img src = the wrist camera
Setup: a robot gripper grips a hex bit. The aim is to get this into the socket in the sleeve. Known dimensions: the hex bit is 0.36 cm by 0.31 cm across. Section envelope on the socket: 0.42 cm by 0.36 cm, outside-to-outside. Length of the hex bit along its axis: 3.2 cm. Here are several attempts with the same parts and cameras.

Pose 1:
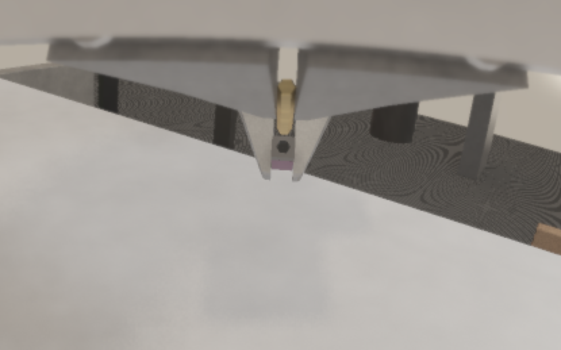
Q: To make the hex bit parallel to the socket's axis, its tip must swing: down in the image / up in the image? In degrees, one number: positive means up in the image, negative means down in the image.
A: 0
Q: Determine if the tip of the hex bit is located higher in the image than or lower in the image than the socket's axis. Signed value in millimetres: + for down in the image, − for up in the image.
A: 0.0
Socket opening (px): [283, 146]

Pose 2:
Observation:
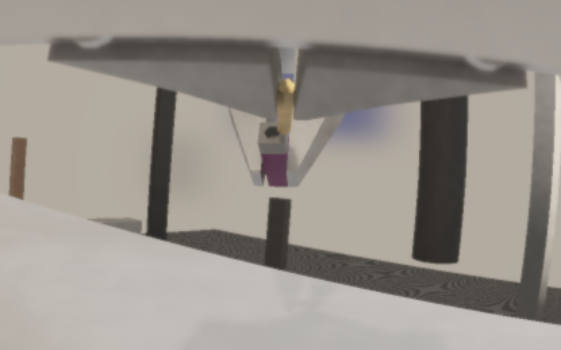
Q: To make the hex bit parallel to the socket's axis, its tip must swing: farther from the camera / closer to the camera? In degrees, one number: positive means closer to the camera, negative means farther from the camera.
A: +21
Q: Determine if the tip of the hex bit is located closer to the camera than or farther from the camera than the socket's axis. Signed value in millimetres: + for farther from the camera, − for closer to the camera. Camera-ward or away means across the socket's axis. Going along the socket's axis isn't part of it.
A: -1.1
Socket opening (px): [272, 132]

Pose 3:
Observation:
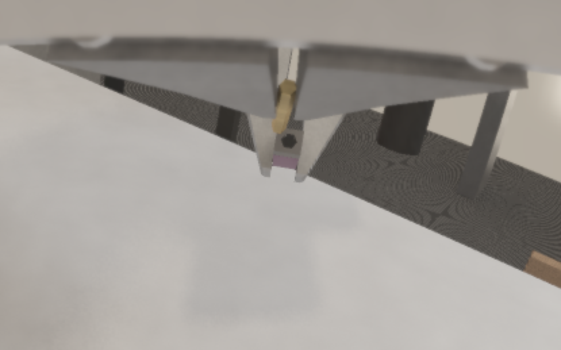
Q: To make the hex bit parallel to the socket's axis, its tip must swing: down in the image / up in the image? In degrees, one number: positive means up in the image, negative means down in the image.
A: 0
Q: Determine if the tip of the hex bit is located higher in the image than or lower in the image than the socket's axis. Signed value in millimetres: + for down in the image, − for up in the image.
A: -2.7
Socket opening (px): [288, 140]

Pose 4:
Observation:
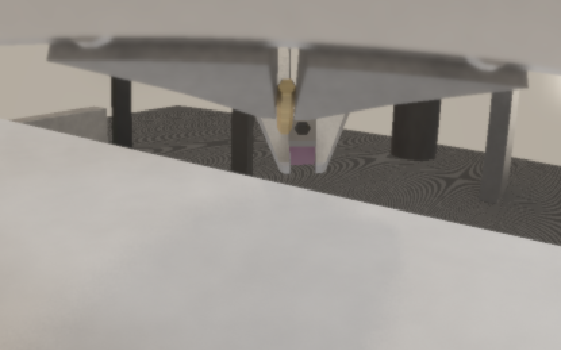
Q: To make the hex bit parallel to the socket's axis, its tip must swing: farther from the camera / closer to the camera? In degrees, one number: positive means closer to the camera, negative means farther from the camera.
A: +5
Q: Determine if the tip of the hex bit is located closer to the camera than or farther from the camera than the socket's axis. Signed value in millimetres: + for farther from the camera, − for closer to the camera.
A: +0.2
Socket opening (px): [302, 128]

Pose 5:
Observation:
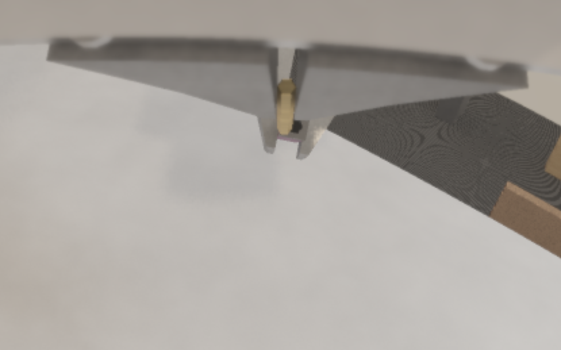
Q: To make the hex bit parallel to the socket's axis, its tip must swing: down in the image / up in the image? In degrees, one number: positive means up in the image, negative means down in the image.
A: +11
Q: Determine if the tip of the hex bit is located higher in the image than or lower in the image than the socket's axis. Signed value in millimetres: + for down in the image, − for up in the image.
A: +0.9
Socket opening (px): [295, 125]

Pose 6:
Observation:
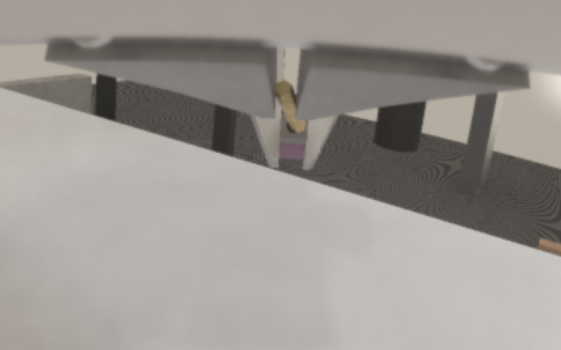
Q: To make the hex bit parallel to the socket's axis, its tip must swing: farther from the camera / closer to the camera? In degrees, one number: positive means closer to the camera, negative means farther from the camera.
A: +5
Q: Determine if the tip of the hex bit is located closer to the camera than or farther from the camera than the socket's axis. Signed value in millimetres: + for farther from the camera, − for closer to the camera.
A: -0.4
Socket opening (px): [294, 126]

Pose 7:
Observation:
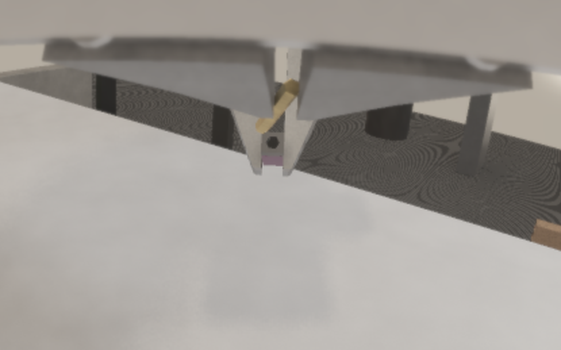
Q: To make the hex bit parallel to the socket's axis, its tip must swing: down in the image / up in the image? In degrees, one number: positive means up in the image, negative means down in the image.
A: 0
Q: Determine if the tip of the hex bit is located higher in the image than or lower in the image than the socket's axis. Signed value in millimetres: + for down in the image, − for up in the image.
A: +1.9
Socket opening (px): [272, 142]

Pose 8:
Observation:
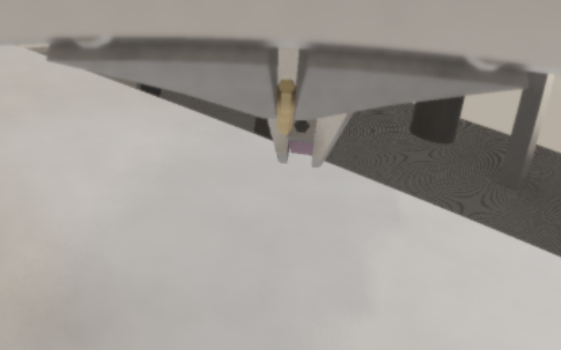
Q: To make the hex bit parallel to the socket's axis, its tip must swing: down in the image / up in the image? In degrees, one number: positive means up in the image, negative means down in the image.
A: 0
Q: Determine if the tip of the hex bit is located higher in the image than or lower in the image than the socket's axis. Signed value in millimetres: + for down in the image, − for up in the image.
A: +1.4
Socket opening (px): [301, 125]
